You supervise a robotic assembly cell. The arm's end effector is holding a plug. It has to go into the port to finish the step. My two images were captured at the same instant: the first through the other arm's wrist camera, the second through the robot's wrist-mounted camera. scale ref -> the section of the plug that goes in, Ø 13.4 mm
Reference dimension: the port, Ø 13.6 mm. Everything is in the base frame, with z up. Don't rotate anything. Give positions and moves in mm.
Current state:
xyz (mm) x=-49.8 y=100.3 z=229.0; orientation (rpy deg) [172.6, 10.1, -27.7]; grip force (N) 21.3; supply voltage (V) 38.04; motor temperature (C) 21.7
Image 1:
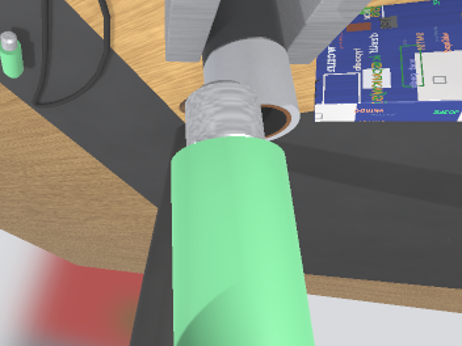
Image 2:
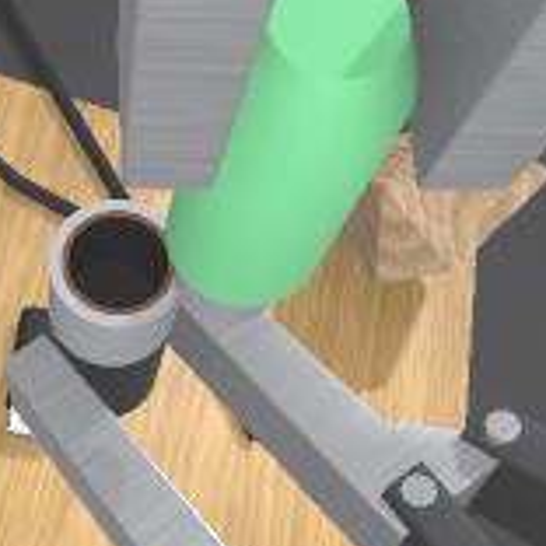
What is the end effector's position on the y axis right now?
100.3
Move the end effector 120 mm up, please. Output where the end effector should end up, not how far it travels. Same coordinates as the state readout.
x=-49.8 y=100.3 z=349.0
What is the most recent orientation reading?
[172.6, 10.1, -27.7]
